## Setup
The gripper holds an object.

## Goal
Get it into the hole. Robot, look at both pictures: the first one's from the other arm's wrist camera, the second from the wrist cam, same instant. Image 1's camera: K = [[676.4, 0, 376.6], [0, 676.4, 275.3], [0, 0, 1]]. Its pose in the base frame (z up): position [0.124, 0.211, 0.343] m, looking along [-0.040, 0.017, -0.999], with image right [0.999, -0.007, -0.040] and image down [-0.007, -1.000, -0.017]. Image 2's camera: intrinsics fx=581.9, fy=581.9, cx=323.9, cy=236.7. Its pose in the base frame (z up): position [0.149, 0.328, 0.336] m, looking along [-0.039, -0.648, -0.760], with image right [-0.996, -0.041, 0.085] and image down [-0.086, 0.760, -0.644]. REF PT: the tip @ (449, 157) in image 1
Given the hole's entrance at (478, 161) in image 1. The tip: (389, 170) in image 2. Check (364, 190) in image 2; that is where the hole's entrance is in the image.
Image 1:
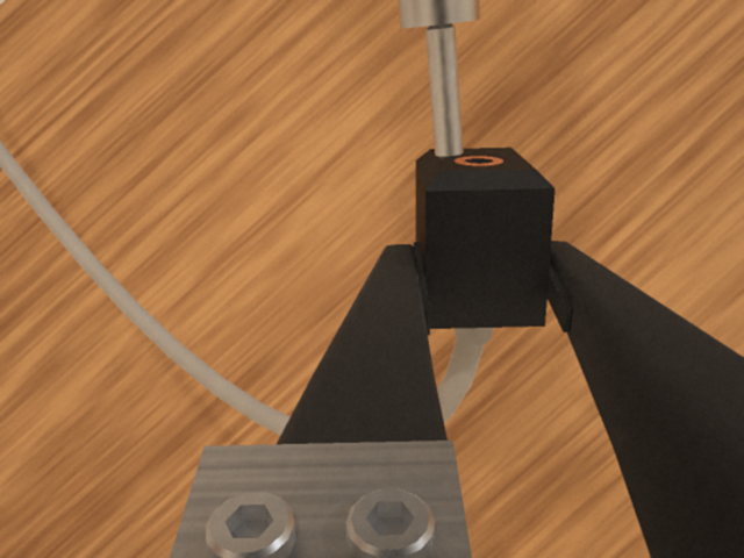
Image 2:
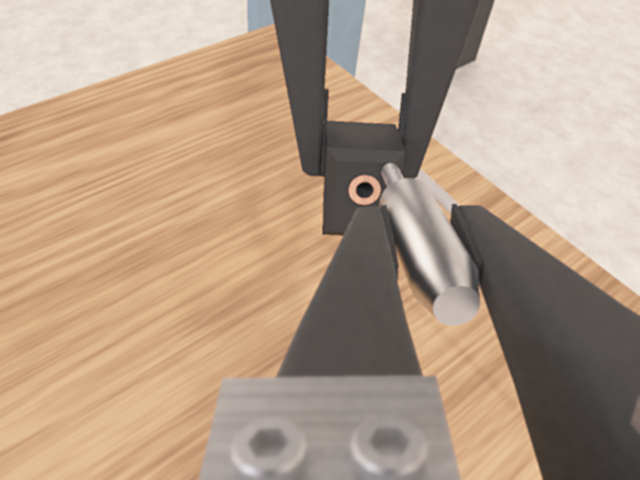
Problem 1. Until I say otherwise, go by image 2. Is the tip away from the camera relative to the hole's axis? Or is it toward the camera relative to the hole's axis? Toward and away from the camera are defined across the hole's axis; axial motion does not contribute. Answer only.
toward
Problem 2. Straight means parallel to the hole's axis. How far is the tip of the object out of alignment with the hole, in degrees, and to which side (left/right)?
5.0 degrees, left
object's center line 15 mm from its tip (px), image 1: (441, 47)
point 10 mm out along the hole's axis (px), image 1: (481, 93)
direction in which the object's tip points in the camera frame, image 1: [0.11, 0.93, 0.36]
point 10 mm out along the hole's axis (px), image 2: (367, 208)
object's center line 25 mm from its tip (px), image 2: (413, 218)
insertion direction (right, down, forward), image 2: [0.01, -0.47, 0.88]
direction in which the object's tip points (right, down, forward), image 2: [-0.08, -0.46, 0.88]
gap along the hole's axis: 1.8 mm
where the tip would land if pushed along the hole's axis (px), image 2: (388, 167)
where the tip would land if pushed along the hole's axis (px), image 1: (449, 169)
